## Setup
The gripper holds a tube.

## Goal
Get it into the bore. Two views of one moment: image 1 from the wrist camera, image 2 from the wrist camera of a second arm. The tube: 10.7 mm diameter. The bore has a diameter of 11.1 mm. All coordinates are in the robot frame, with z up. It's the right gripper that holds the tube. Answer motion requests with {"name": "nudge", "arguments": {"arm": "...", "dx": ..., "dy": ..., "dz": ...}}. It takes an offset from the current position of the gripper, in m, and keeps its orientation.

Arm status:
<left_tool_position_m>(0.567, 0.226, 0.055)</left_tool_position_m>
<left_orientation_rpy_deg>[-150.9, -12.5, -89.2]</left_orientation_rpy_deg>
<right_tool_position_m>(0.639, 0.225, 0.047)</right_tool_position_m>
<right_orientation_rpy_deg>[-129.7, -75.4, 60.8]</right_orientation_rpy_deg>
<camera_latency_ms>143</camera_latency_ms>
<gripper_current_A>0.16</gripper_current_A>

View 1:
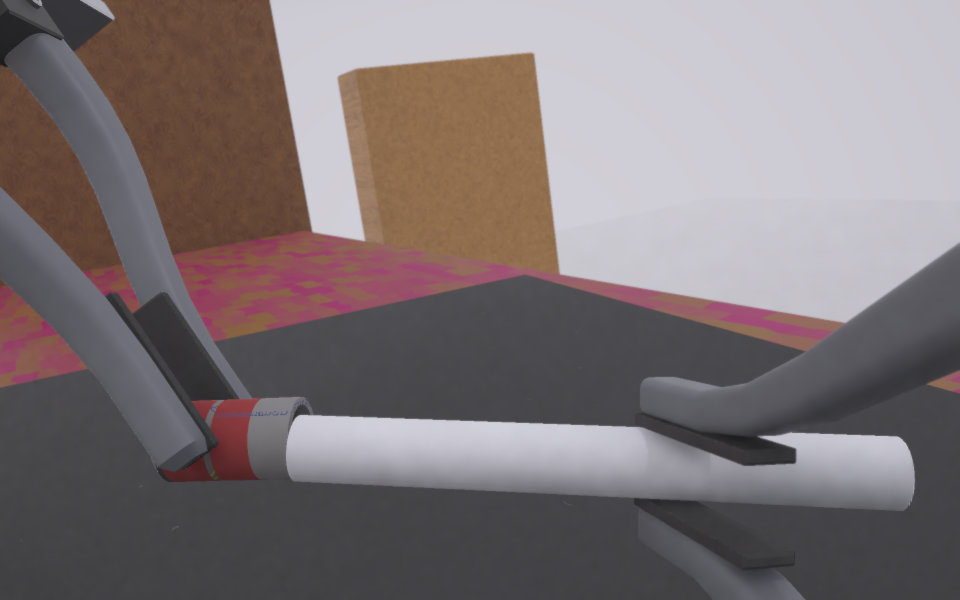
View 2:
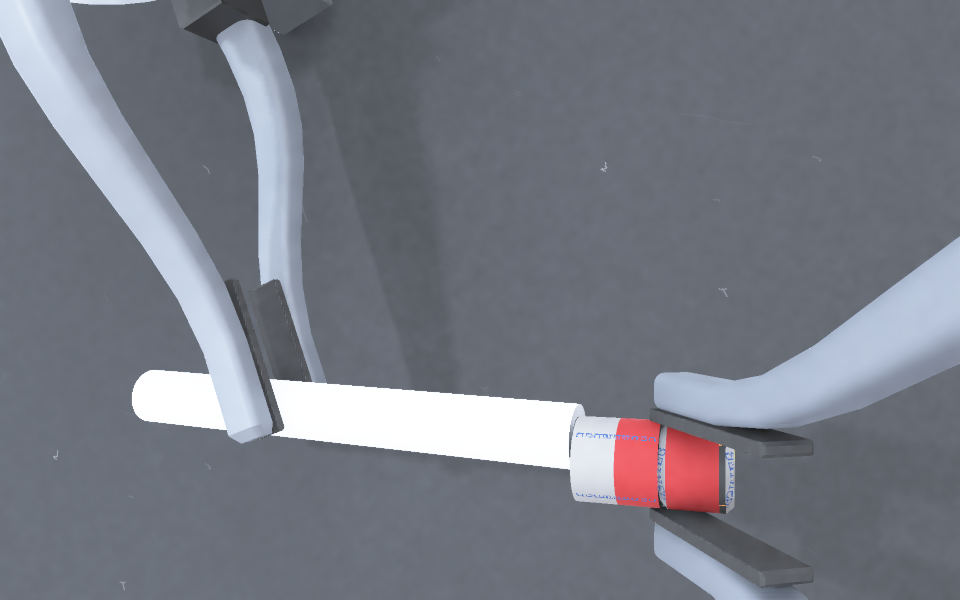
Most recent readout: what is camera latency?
143 ms
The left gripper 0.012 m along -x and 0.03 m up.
{"name": "nudge", "arguments": {"arm": "left", "dx": -0.012, "dy": 0.000, "dz": 0.030}}
